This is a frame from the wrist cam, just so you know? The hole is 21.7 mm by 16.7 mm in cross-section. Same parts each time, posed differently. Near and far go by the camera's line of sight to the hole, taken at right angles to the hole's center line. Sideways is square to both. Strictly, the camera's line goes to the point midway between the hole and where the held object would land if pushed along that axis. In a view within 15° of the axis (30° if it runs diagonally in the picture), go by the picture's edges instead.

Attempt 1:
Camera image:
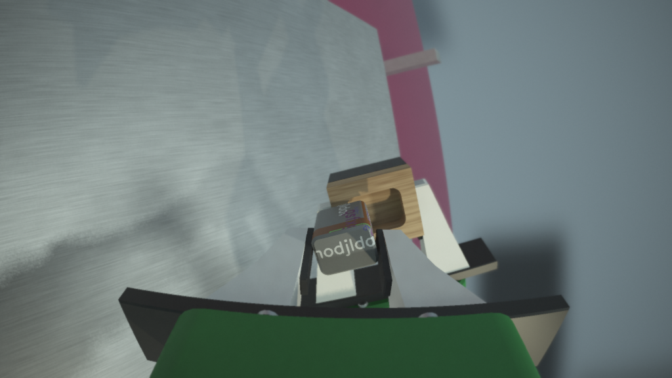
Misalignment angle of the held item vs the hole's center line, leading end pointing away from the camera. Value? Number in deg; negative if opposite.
-2
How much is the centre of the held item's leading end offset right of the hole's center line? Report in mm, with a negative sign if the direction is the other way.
-13.2
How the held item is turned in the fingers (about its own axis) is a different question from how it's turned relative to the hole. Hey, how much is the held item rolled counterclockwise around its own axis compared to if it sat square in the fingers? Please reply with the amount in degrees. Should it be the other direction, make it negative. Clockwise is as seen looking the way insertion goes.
17
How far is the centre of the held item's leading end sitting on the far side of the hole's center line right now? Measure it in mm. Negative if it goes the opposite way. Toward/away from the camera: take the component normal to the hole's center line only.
1.9
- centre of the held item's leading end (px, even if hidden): (344, 222)
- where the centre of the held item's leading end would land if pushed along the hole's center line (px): (344, 221)
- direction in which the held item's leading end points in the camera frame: [0.01, -0.26, 0.97]
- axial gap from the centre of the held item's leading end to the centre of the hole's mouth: 1.2 mm

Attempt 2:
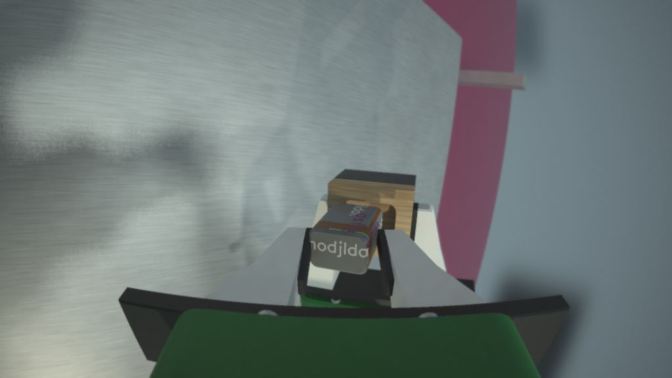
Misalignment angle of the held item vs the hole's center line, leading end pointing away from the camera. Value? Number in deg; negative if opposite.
-4
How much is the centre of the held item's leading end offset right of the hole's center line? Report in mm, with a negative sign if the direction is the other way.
-3.9
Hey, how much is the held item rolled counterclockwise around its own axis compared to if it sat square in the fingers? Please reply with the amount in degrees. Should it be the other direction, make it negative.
1
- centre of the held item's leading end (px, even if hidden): (357, 221)
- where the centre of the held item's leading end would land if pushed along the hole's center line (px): (358, 219)
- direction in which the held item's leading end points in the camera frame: [0.30, -0.28, 0.91]
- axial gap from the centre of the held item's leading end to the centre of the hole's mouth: 2.1 mm

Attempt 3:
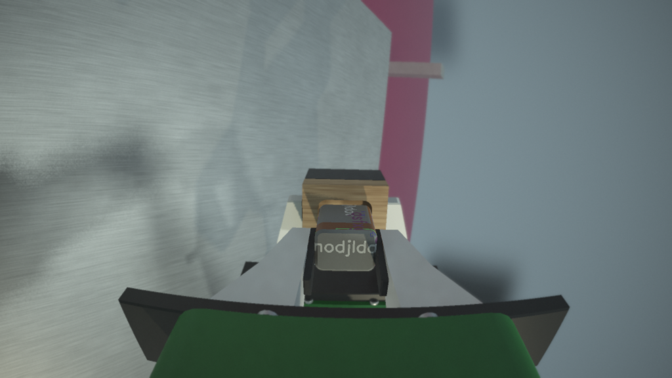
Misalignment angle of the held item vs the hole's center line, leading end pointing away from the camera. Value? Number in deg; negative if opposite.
0
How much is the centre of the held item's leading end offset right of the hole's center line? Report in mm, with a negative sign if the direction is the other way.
0.0
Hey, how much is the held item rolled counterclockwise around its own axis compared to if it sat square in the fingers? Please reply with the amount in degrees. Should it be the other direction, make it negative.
0
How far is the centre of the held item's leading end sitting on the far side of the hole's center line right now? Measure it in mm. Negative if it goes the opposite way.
0.0
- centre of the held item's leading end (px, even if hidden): (344, 222)
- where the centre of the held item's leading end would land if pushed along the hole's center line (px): (344, 220)
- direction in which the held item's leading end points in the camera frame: [0.01, -0.26, 0.97]
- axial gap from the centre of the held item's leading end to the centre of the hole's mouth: 2.2 mm

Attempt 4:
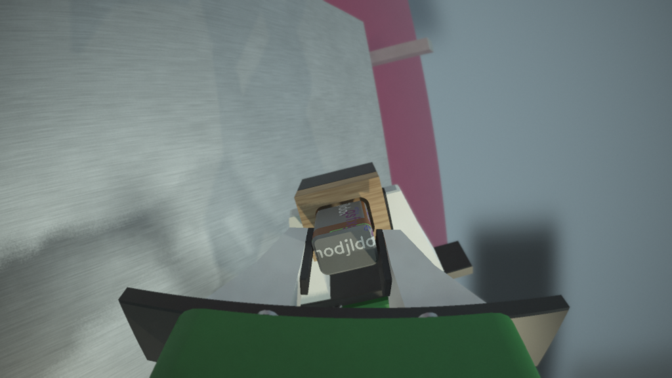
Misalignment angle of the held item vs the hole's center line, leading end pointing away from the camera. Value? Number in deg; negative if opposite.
0
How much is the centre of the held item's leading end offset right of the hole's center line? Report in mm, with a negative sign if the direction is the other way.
-0.5
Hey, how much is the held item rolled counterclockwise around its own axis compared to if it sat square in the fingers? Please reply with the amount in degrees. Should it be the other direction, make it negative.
16
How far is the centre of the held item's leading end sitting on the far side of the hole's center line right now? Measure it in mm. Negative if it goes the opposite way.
0.2
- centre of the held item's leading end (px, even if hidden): (344, 222)
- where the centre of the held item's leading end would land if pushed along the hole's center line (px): (344, 221)
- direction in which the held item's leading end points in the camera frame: [0.00, -0.26, 0.97]
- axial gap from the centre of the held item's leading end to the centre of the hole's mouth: 0.3 mm

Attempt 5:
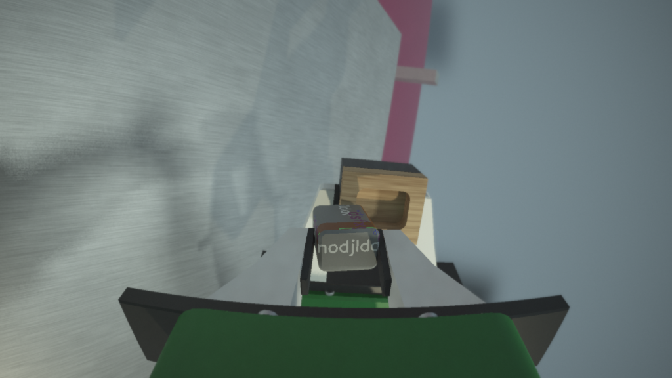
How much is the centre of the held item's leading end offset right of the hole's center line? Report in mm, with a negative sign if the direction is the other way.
-18.4
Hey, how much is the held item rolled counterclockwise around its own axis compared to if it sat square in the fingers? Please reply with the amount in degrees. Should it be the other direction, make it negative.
0
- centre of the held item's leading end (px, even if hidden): (337, 222)
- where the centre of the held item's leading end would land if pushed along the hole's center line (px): (337, 220)
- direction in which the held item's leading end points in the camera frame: [-0.14, -0.25, 0.96]
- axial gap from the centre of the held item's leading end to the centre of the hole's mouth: 2.5 mm

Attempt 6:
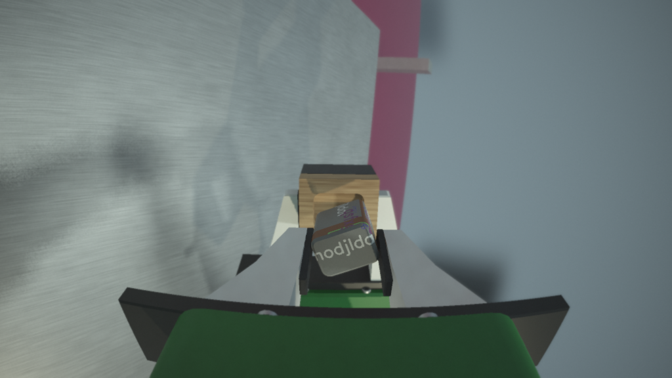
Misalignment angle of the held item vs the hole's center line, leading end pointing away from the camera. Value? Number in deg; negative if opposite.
1
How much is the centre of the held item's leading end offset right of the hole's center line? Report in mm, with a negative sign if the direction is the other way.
2.0
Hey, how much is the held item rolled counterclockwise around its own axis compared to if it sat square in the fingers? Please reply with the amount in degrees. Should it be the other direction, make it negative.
21
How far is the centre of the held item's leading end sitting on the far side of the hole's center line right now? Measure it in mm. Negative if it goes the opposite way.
0.0
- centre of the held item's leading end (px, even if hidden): (344, 222)
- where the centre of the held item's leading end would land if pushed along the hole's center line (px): (343, 211)
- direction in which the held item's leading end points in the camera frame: [0.01, -0.26, 0.97]
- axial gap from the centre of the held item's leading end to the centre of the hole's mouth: 12.2 mm

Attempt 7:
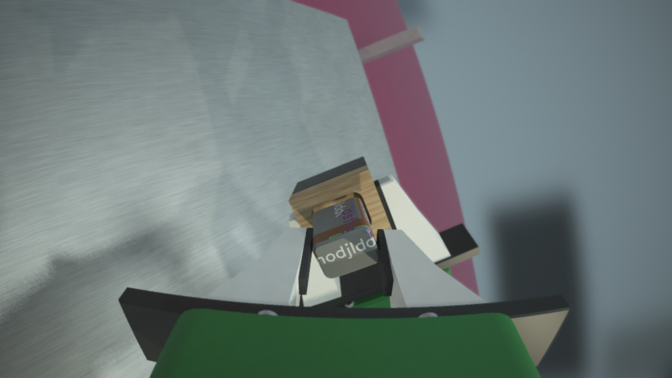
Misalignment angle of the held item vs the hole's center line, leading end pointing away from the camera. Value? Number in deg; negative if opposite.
-5
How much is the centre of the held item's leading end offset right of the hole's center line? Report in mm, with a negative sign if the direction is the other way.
-0.2
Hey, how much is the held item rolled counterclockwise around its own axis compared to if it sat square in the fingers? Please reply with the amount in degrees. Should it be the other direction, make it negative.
22
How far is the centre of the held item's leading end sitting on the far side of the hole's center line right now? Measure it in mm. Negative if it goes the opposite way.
-0.2
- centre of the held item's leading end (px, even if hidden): (341, 219)
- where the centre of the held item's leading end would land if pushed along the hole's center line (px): (341, 217)
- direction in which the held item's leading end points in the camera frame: [-0.06, -0.34, 0.94]
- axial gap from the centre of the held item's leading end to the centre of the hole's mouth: 2.1 mm

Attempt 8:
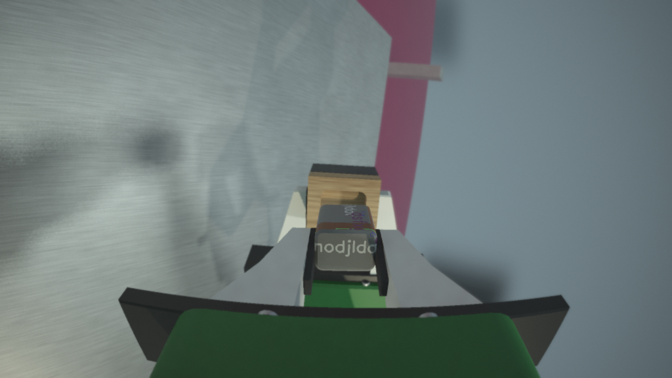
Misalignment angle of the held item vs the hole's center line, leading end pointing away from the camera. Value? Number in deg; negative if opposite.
0
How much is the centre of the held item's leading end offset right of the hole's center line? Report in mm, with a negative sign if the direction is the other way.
0.6
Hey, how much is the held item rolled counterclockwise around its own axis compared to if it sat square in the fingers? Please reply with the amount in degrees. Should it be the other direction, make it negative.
0
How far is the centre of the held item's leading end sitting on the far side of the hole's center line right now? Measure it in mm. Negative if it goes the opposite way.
-3.4
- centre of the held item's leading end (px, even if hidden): (344, 222)
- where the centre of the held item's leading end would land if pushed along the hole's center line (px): (343, 200)
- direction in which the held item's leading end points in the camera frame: [0.01, -0.26, 0.97]
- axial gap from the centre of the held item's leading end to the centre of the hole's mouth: 27.0 mm
